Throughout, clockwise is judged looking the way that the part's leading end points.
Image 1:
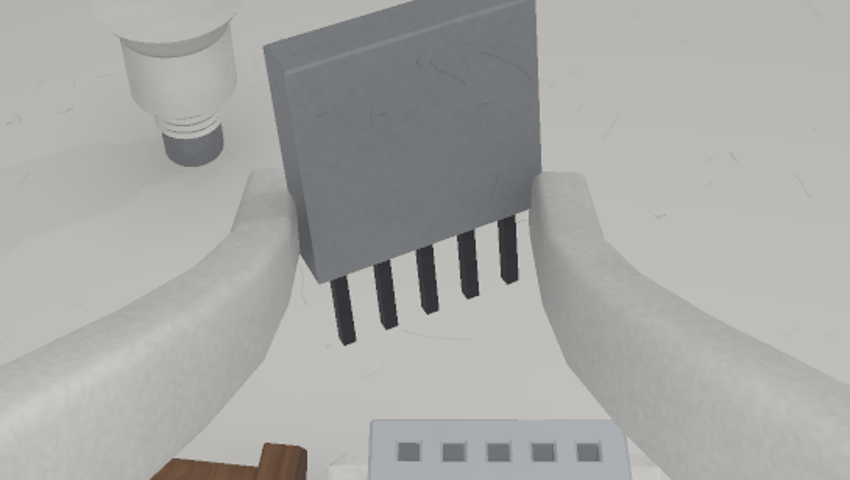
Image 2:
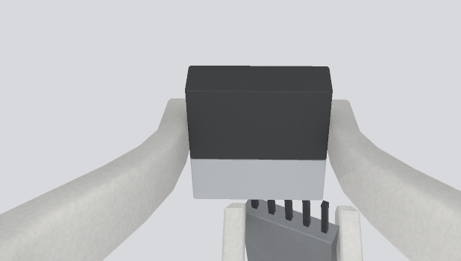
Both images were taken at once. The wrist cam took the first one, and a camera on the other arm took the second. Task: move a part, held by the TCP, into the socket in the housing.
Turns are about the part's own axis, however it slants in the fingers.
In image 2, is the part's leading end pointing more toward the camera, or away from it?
toward
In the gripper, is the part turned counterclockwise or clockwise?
counterclockwise
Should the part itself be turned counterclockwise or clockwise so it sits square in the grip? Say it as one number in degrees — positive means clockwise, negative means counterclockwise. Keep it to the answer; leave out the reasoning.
25.0
